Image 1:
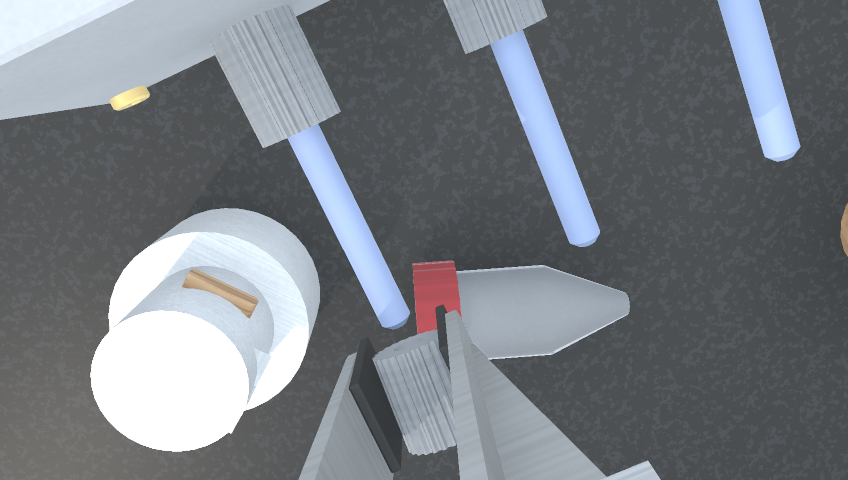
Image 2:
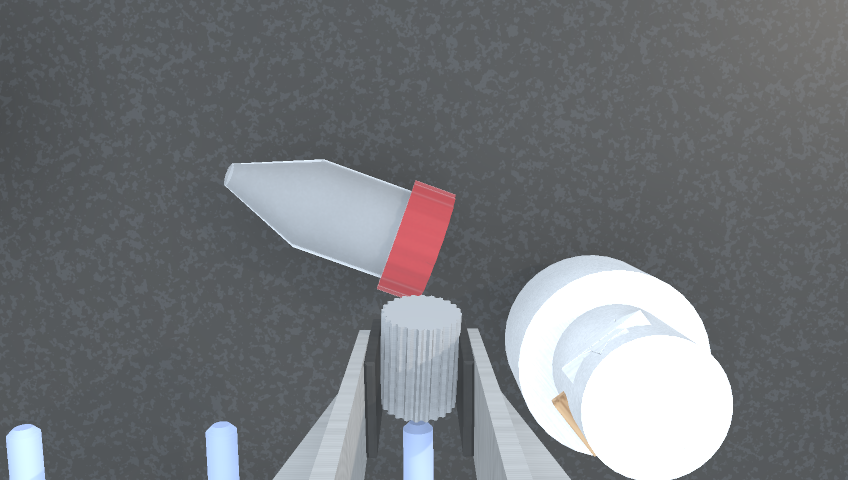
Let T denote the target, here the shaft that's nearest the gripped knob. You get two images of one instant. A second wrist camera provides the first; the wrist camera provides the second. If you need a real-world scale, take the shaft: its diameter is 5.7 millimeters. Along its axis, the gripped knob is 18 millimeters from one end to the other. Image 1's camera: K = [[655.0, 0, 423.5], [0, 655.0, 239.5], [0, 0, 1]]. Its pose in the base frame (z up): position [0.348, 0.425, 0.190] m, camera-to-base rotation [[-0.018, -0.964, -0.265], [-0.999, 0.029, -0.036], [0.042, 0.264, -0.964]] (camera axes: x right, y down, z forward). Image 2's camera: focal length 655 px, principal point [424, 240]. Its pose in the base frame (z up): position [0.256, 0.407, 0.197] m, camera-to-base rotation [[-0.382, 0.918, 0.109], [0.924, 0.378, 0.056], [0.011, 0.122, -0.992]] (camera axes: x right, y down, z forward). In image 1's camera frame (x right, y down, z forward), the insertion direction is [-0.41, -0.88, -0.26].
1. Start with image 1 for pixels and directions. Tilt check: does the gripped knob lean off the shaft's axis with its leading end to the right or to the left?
Right
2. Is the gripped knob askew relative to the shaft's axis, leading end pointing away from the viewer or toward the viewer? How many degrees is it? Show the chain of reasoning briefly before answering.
Leading end at [408, 344]
10 mm back along its center line: [428, 394]
If it were straight, that would be at [430, 388]
The difference has a component of 5.3 px toward the viewer
At about 2.47 px/mm, that's 5.3 / 2.47 = 2.1 mm
Its tail end leans asin(2.1 / 10) = 12° that way, so its leading end points away from the viewer
So: Away, 12°
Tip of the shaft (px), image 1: [398, 324]
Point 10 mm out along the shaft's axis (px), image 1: [420, 369]
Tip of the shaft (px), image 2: [417, 421]
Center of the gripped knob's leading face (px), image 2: [417, 399]
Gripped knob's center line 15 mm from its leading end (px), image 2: [420, 328]
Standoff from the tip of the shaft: 4.4 mm
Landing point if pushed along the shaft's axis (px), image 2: [417, 421]
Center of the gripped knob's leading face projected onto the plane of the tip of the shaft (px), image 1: [398, 324]
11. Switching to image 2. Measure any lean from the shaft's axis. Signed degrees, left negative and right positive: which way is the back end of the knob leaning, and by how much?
+3°
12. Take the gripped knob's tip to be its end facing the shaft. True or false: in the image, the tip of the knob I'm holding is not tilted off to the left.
False
